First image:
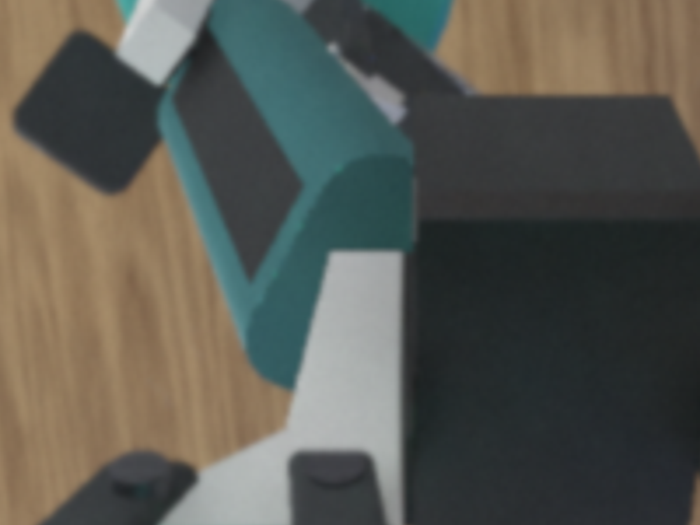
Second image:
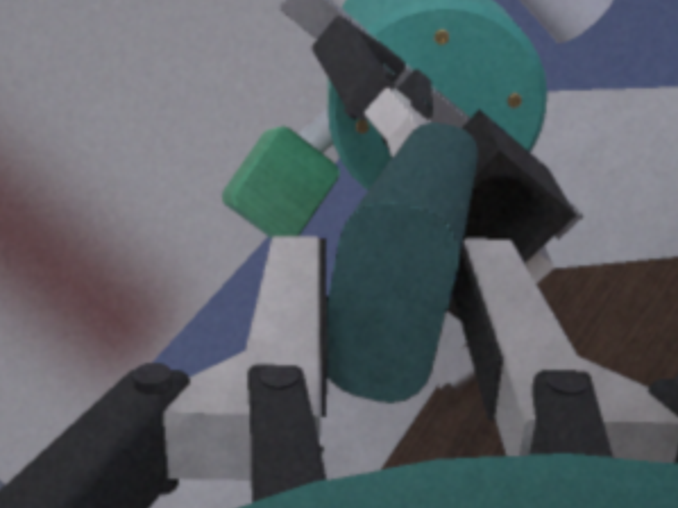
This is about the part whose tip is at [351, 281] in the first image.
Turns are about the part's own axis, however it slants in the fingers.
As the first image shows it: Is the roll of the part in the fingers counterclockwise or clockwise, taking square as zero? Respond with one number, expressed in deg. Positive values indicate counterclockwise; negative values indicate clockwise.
9
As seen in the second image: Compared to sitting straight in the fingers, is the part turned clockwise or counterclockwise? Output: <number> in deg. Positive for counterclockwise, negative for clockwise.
-9
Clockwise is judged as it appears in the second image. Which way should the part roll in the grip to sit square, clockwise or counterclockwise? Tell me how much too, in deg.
Counterclockwise, 9°
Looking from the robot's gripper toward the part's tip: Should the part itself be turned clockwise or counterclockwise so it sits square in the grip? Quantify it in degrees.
Counterclockwise, 9°
